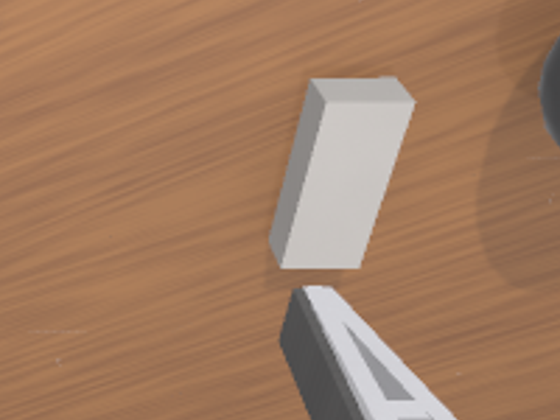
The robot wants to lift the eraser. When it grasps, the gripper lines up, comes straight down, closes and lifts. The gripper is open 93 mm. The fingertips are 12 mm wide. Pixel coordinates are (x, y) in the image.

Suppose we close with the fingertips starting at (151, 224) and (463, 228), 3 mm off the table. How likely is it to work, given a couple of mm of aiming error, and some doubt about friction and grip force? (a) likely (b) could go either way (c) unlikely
a
